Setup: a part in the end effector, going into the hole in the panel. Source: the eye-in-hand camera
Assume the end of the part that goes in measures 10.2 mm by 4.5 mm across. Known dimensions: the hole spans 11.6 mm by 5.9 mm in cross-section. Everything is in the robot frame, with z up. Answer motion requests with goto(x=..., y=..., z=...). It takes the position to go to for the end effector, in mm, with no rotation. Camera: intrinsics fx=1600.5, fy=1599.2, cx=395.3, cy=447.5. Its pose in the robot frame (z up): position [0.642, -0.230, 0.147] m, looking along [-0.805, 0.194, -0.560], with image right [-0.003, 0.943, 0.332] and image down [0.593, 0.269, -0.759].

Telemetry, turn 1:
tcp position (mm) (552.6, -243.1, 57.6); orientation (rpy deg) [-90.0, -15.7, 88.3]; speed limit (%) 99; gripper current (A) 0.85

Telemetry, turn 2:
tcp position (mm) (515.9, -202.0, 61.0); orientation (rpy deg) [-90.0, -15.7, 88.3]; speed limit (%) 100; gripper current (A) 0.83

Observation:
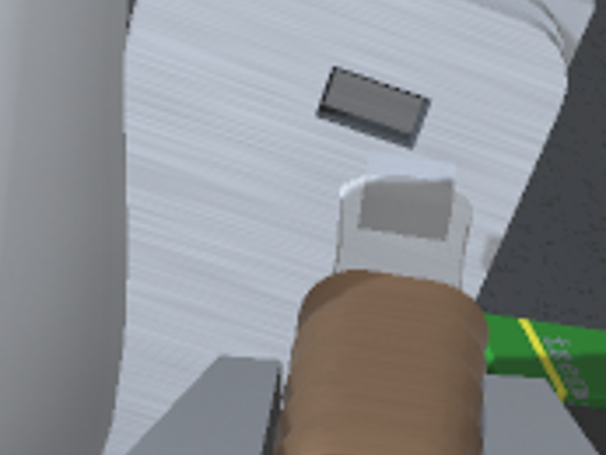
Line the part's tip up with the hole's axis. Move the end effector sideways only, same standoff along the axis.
goto(x=515.7, y=-207.6, z=62.6)
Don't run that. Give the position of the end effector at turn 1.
(552.6, -243.1, 57.6)
